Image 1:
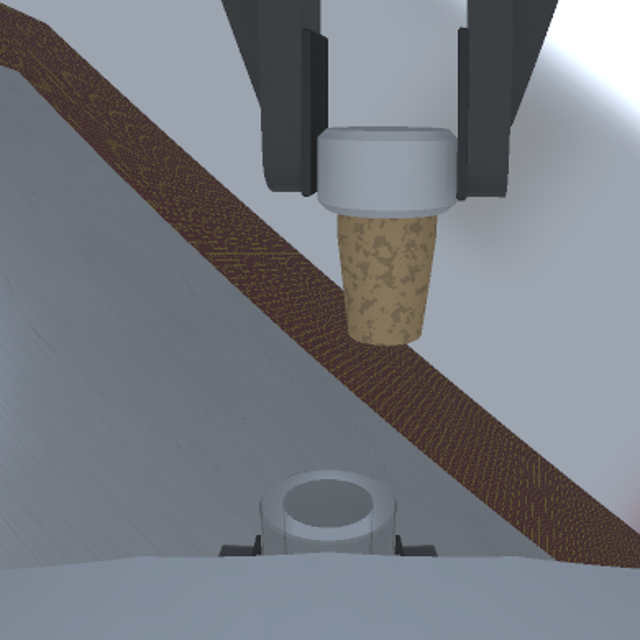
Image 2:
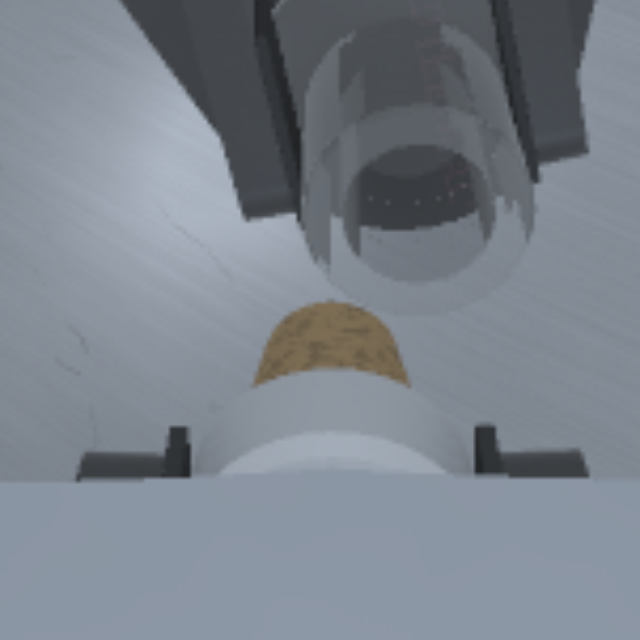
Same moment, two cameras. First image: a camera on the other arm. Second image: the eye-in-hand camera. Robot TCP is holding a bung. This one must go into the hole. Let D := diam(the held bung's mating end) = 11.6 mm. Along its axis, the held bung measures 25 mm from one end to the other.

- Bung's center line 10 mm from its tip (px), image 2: [332, 433]
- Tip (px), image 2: [331, 359]

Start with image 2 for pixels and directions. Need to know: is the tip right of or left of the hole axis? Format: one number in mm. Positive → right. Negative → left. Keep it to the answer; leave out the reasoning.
-7.1
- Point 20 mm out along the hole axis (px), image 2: [433, 325]
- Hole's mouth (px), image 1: [328, 502]
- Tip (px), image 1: [384, 333]
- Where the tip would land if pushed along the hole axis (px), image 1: [379, 508]

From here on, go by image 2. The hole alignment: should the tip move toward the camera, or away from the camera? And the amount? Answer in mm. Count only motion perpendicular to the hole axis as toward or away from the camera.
0.8 mm away
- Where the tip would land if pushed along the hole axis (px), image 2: [330, 211]
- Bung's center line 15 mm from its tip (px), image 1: [387, 211]
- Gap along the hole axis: 25.7 mm
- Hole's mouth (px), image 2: [418, 215]
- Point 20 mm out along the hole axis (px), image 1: [328, 371]

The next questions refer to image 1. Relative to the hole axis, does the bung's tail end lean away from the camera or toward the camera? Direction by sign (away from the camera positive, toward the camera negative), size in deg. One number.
0
